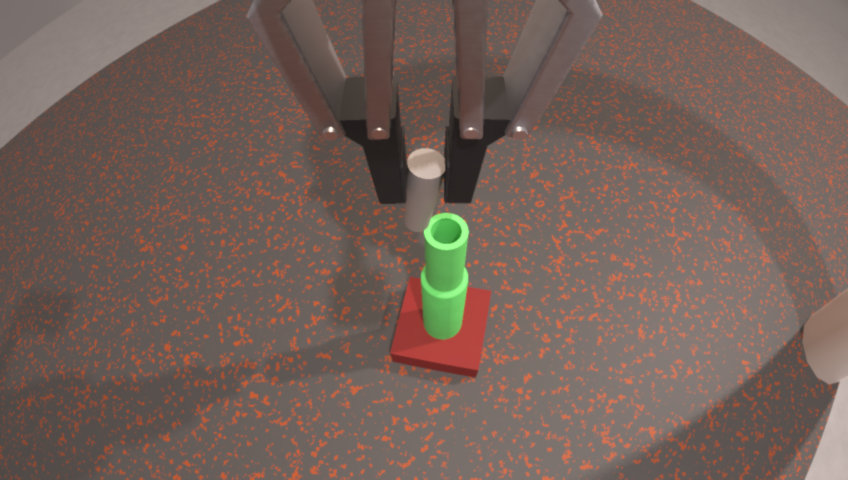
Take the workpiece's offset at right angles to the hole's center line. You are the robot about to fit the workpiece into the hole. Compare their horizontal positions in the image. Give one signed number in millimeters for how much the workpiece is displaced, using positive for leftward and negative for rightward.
+14 mm
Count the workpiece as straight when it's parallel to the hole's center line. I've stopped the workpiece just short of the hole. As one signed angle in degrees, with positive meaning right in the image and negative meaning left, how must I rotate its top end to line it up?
-7°
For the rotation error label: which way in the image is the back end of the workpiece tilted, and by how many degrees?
Right, 7°
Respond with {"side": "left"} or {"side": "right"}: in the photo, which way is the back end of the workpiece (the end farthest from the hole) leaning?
{"side": "right"}
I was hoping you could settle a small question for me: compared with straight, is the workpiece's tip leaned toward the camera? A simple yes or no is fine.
No
